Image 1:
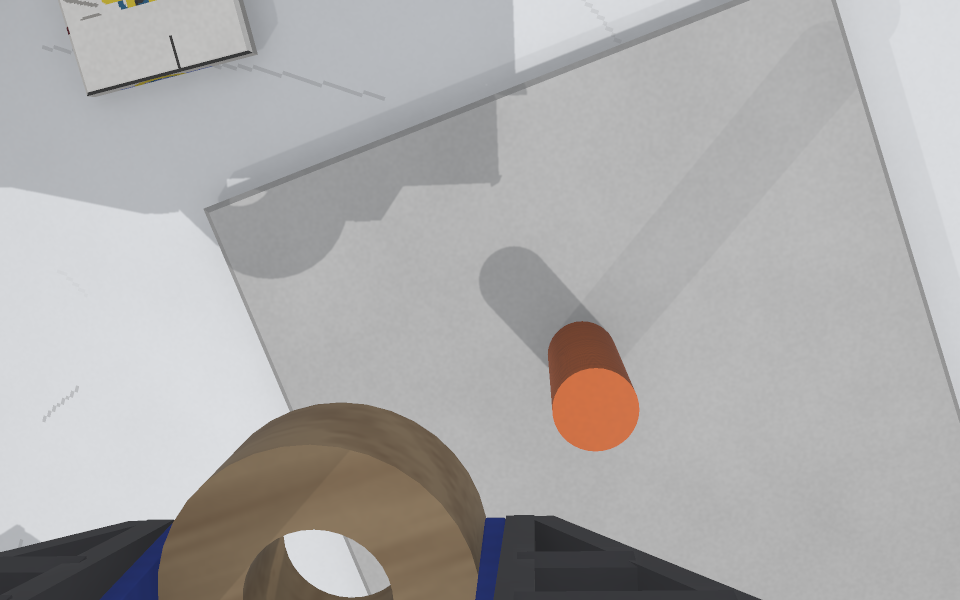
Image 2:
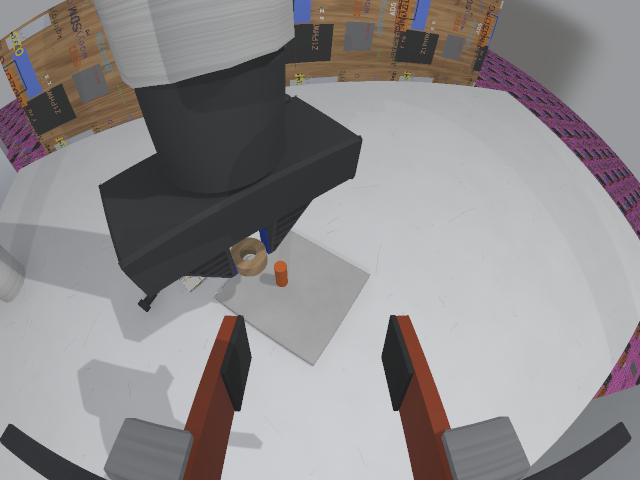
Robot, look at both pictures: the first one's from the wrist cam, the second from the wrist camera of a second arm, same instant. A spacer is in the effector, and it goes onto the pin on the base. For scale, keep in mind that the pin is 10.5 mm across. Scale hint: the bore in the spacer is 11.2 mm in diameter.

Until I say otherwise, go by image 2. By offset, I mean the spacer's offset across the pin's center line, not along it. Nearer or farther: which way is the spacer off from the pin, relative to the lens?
Nearer
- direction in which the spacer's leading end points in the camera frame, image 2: [-0.05, 0.56, 0.83]
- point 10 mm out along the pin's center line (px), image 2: (279, 259)
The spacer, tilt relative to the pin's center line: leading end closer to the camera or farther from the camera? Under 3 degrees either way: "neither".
neither
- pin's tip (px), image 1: (595, 410)
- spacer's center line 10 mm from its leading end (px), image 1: (319, 597)
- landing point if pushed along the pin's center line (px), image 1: (404, 416)
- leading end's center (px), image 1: (348, 536)
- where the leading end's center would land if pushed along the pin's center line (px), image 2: (256, 282)
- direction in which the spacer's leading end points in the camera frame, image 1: [0.06, -0.17, 0.98]
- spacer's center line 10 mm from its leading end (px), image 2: (248, 253)
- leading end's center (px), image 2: (250, 261)
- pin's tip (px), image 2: (280, 266)
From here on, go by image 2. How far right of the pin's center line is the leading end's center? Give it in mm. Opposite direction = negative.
-21.1
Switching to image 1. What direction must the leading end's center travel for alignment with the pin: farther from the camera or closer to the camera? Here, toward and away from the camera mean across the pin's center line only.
closer
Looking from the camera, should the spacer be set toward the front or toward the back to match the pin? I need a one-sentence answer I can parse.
It should be set toward the front.
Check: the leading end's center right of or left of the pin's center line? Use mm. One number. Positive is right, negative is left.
-23.1
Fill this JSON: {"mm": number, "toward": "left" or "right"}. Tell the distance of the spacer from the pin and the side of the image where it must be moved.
{"mm": 23.1, "toward": "right"}
